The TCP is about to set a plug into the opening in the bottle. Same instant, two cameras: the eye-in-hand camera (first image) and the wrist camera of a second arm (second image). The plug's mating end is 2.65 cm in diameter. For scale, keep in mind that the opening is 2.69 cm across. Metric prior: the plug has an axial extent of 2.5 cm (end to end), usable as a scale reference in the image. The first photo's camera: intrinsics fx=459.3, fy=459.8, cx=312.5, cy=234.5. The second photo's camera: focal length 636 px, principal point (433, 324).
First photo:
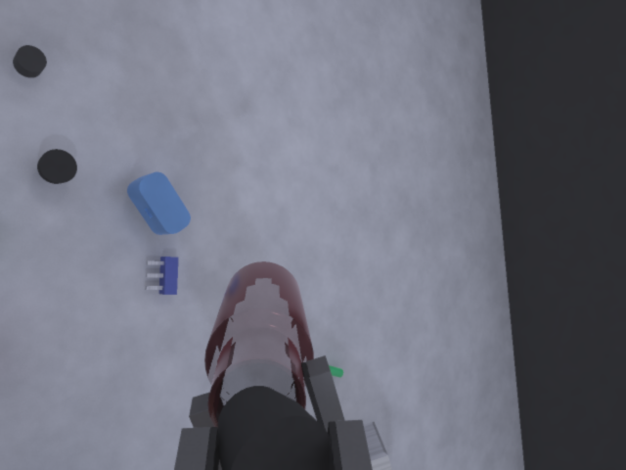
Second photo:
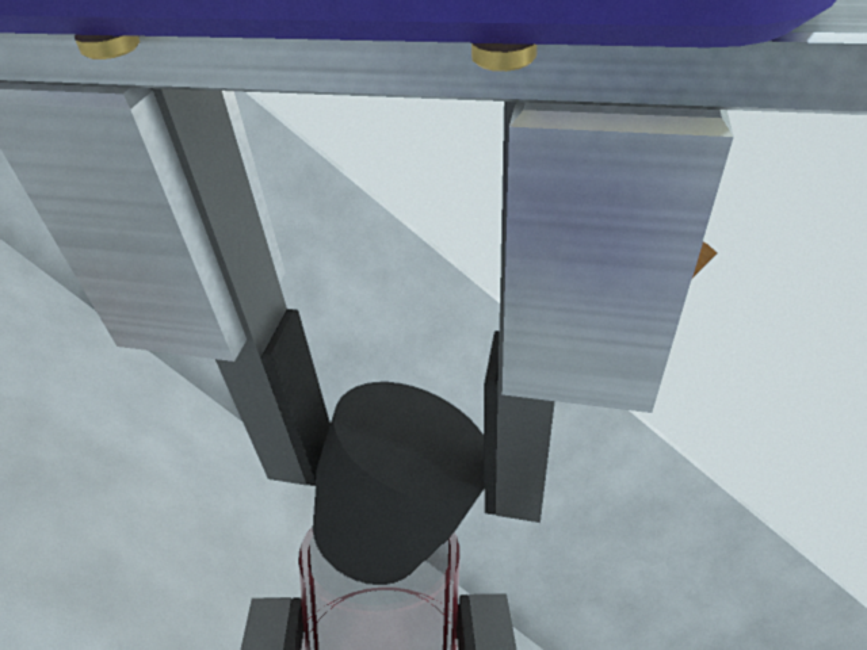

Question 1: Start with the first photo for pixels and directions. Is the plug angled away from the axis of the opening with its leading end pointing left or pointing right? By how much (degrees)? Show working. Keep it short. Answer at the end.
Leading end at (252, 418)
20 mm back along its center line: (276, 458)
If it were straight, that would be at (248, 461)
The difference has a component of 27.6 px right
At about 3.88 px/mm, that's 27.6 / 3.88 = 7.1 mm
Its rear end leans asin(7.1 / 20) = 21° that way, so its leading end points left
=> left, 21°
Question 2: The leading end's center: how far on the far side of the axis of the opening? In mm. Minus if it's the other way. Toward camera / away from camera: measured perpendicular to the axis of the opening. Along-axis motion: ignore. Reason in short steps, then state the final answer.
The first photo: leading end at (252, 418), opening at (257, 404)
The second photo: leading end at (368, 535), opening at (379, 547)
Let g be the gap along the axis, d the offset away from the first photo's camera, and s the offset to the right in the first photo
s ≈ -1.4 mm
In the first photo it looks 4.1 mm out along the axis: 0.49 g + 0.87 d + 0.01 s = 4.1
In the second photo it looks 2.3 mm out along the axis: 0.73 g - 0.63 d - 0.25 s = 2.3
Solving: g = 4.5 mm, d = 2.2 mm
=> 2.2
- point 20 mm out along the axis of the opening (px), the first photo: (255, 443)
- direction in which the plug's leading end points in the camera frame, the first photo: [-0.44, -0.16, 0.88]
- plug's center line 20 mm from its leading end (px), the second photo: (406, 456)
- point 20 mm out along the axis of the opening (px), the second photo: (378, 459)
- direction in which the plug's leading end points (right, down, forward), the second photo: [-0.36, 0.82, 0.45]
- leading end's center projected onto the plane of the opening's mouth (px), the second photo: (368, 554)
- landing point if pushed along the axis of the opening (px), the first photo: (252, 410)
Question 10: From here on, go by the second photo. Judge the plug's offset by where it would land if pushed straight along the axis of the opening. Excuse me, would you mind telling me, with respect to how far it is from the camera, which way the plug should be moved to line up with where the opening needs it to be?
Farther from the camera
